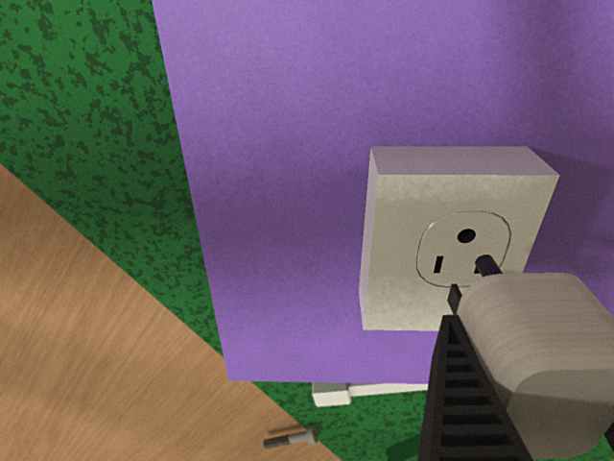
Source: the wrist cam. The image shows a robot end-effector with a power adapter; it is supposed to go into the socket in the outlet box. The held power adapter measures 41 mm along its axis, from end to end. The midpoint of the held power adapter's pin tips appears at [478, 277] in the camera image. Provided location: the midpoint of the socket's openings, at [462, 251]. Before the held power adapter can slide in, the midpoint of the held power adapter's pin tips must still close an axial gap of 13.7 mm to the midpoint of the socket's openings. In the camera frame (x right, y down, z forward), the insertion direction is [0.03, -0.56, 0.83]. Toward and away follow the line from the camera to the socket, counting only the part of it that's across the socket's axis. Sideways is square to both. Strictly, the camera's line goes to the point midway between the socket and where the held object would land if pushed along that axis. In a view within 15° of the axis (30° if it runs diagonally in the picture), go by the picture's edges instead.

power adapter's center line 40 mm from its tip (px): [556, 415]
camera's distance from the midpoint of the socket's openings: 13.0 cm
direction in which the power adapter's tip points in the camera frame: [-0.01, -0.56, 0.83]
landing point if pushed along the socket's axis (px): [463, 247]
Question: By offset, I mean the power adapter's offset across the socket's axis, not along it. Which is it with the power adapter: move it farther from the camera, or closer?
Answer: Move it farther from the camera, 2 mm.
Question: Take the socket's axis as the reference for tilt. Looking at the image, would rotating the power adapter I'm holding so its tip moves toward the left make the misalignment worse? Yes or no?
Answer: Yes
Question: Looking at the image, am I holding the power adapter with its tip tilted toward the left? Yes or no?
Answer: Yes
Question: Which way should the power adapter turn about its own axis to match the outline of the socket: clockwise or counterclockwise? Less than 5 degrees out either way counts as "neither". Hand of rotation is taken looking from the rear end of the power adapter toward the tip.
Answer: neither
